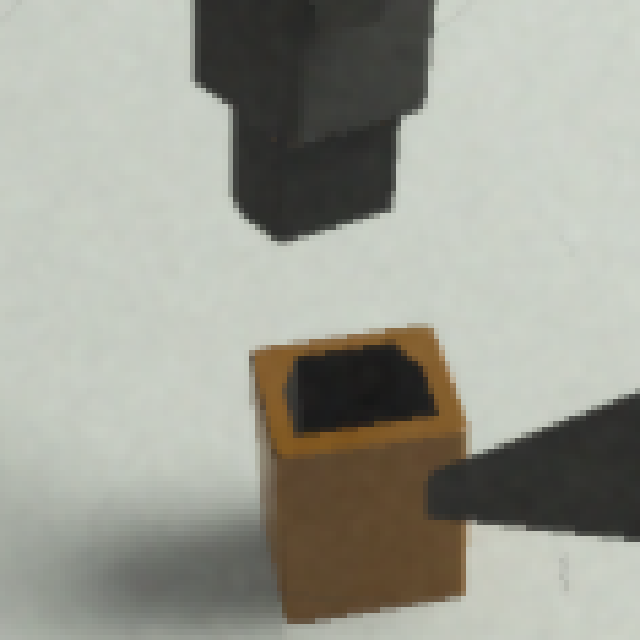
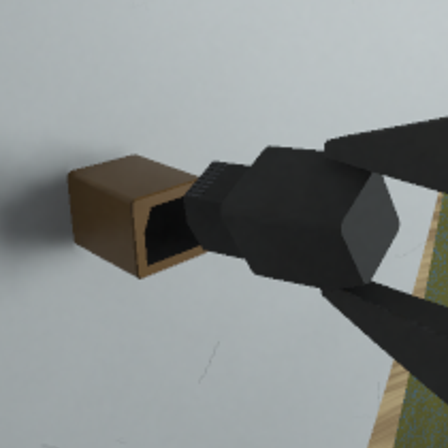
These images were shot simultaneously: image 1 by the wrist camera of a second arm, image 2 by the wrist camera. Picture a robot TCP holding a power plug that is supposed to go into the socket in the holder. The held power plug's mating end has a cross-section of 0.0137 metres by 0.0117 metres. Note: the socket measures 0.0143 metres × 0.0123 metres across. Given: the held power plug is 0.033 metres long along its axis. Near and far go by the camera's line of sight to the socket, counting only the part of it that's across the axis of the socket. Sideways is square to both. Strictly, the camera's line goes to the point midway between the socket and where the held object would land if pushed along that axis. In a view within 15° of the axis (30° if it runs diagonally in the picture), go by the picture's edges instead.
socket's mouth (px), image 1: [356, 386]
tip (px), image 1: [302, 204]
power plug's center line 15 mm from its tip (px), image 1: [309, 62]
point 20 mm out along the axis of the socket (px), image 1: [349, 219]
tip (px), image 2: [210, 201]
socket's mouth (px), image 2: [172, 228]
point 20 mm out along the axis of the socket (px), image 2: [243, 257]
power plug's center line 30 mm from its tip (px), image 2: [353, 223]
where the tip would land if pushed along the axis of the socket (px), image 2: [157, 182]
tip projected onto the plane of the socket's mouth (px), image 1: [309, 325]

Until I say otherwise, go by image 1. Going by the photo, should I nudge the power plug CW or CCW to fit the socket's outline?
Nudge it 26° CW.

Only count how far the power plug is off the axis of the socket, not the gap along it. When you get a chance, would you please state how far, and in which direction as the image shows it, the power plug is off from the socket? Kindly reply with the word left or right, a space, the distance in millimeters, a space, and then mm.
left 4.5 mm

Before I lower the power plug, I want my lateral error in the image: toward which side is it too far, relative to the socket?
The left.

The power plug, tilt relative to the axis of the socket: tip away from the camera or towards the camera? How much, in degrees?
towards, 6°

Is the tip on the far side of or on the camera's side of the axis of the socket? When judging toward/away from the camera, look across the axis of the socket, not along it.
far side
